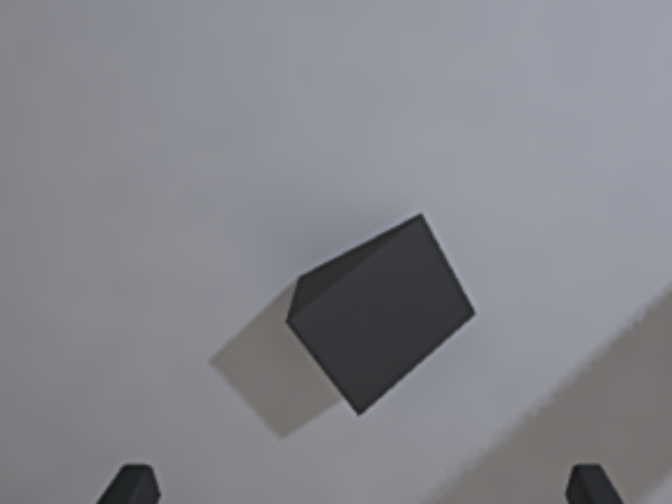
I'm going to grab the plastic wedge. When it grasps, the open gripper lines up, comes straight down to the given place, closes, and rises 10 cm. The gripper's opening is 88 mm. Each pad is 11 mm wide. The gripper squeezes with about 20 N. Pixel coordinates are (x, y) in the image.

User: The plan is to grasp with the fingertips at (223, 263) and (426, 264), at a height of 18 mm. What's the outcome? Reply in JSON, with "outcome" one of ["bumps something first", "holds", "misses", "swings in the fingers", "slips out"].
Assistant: {"outcome": "slips out"}
